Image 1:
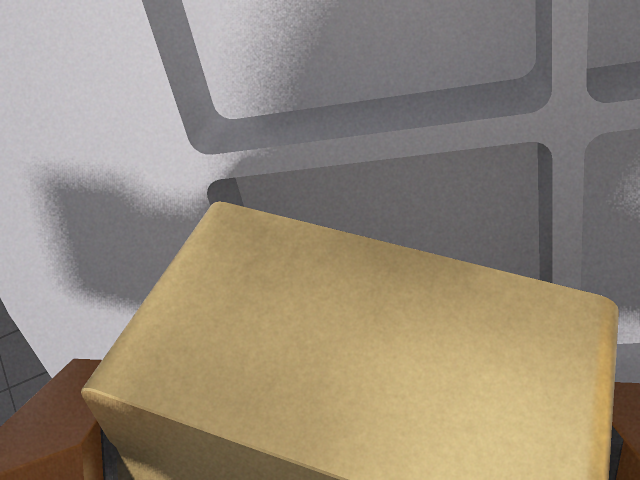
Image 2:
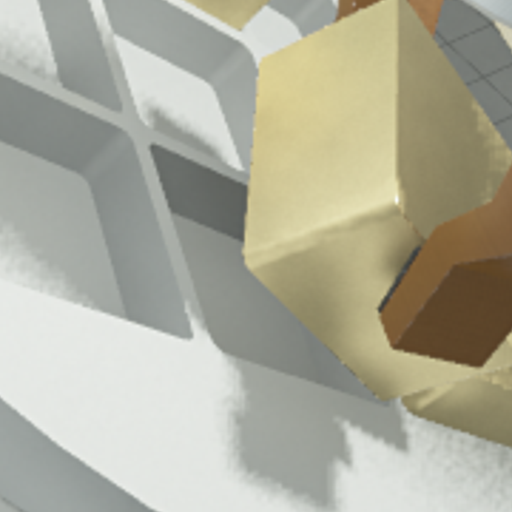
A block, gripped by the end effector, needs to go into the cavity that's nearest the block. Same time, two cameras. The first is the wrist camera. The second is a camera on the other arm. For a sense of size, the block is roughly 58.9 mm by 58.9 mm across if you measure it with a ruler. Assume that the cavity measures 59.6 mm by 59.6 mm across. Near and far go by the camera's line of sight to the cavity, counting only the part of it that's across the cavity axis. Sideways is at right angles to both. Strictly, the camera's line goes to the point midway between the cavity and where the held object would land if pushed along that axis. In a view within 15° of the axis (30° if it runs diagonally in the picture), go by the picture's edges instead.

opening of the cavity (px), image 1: (390,299)
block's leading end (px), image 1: (387,360)
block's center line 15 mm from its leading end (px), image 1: (360,438)
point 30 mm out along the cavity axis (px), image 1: (382,421)
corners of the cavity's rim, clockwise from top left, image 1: (202,181), (552,139), (552,401), (278,410)
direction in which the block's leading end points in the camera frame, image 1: [0.35, -0.69, 0.63]
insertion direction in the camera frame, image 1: [0.13, -0.55, 0.83]
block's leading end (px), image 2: (323,231)
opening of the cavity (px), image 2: (271,276)
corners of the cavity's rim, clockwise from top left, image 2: (146,139), (317,217), (393,409), (213,349)
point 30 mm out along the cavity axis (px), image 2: (367,194)
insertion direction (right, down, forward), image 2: [-0.63, 0.52, 0.58]
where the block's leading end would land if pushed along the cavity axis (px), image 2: (271,275)
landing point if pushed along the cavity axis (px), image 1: (390,299)
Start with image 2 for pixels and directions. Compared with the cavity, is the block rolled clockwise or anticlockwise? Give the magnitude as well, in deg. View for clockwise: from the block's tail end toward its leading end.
clockwise, 13 degrees
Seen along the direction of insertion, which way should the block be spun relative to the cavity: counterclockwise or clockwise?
It should be spun counterclockwise.
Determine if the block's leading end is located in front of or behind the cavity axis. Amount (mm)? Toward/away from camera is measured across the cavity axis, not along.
0.0 mm
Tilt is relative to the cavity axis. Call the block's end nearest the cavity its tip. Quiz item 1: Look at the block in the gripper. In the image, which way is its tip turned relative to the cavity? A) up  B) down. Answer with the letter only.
A
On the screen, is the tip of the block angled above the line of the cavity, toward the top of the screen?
Yes
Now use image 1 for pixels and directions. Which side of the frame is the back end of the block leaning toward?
Left
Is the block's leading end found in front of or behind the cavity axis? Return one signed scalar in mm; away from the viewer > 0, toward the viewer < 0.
0.0
